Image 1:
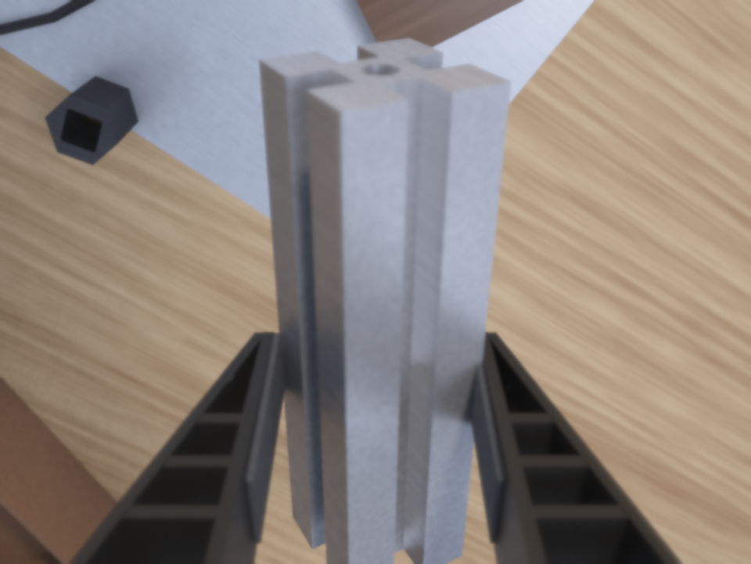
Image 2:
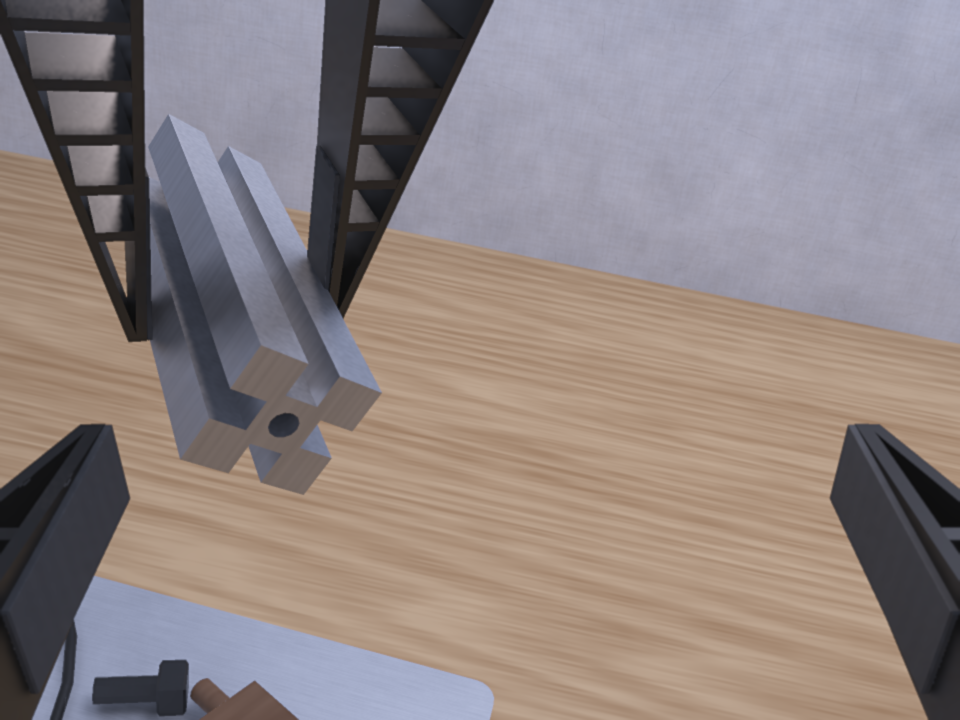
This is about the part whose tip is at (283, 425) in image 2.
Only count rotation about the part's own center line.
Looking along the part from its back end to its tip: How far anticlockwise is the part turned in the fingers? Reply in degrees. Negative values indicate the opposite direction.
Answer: 30
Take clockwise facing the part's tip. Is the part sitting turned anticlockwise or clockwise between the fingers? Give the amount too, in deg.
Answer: 30° clockwise
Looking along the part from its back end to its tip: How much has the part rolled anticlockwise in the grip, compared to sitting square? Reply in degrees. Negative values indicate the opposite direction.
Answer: 30
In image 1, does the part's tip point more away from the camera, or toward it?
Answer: Away
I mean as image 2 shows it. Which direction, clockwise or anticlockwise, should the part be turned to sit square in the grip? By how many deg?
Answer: 30° anticlockwise
